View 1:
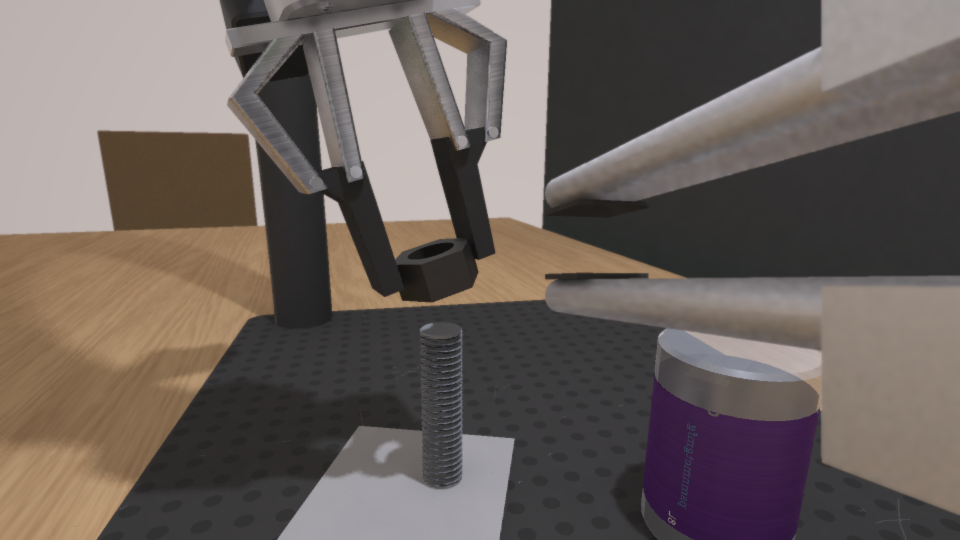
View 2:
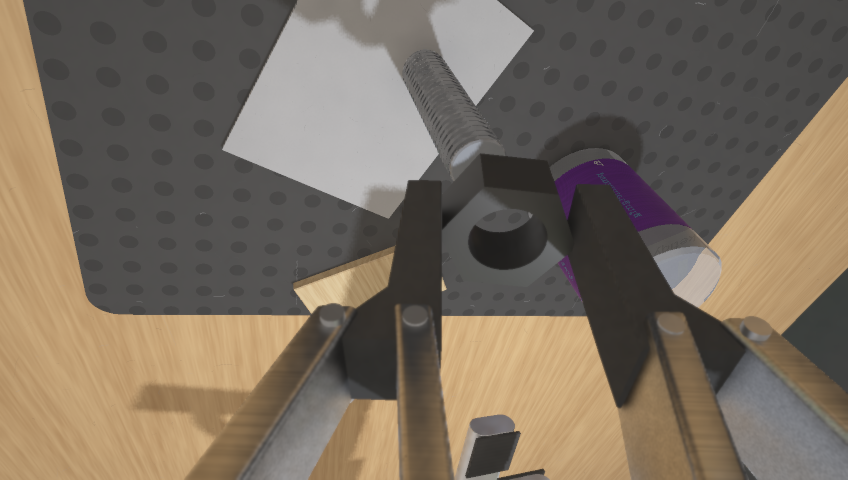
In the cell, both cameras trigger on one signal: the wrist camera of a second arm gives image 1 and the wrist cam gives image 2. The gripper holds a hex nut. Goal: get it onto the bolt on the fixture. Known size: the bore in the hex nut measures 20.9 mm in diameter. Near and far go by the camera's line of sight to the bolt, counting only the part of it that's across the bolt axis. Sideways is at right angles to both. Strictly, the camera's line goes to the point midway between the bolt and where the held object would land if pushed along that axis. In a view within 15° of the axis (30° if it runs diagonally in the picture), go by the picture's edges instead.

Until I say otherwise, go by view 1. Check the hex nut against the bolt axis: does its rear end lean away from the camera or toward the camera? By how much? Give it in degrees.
Toward, 3°
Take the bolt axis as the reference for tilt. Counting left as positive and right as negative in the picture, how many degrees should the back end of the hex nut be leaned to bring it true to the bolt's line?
-15°
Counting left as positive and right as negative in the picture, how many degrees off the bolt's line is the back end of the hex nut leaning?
15°
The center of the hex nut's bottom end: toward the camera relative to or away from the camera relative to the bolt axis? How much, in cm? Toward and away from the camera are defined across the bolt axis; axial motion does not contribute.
0.0 cm
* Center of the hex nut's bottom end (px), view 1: (441, 286)
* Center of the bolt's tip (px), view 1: (441, 328)
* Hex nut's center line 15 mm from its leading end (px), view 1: (432, 255)
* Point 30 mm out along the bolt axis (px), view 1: (440, 264)
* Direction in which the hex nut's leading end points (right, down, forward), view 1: [0.24, 0.92, 0.32]
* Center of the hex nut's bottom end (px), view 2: (501, 204)
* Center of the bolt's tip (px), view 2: (479, 166)
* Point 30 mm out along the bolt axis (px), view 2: (513, 225)
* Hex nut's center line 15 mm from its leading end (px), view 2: (506, 236)
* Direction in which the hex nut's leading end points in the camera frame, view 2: [0.04, -0.63, 0.78]
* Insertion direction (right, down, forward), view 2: [-0.22, -0.65, 0.73]
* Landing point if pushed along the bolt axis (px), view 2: (479, 167)
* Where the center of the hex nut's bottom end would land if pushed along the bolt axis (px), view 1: (441, 328)
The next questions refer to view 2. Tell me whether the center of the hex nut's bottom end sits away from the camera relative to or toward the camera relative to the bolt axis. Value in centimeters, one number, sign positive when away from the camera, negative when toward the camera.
0.0
